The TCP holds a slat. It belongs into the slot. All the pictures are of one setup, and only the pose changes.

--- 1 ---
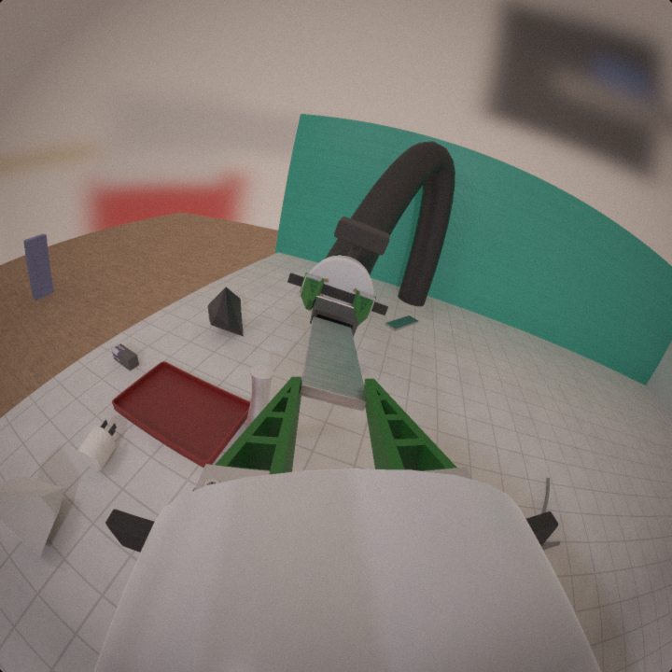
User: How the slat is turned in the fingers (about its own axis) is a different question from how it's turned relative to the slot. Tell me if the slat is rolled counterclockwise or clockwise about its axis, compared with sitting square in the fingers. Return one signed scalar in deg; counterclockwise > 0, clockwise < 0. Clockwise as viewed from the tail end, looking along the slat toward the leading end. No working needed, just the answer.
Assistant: -15

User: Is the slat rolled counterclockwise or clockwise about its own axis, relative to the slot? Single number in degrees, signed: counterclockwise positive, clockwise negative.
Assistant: +1

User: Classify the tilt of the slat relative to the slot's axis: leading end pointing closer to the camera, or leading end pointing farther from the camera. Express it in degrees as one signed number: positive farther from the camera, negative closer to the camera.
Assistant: +1

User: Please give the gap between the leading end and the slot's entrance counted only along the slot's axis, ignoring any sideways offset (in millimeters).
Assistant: 9.6

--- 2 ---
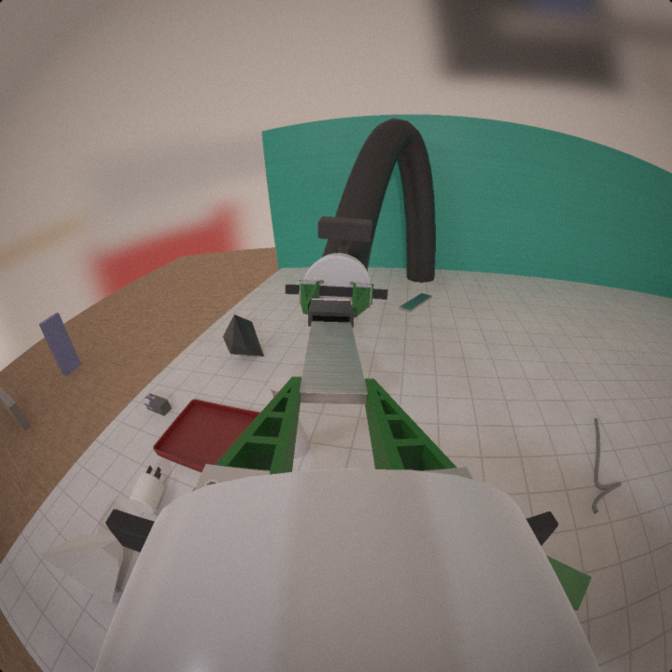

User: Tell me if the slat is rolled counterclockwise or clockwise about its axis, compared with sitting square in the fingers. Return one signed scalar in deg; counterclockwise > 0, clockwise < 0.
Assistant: 0

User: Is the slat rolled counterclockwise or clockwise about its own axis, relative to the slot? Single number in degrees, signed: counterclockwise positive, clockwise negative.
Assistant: 0

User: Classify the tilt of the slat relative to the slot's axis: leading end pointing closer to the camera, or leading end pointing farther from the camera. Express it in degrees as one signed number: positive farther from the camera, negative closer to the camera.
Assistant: 0

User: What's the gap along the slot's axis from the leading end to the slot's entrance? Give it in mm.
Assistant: Hard to tell from this far: about 10 to 34 mm. A closer look would settle it.
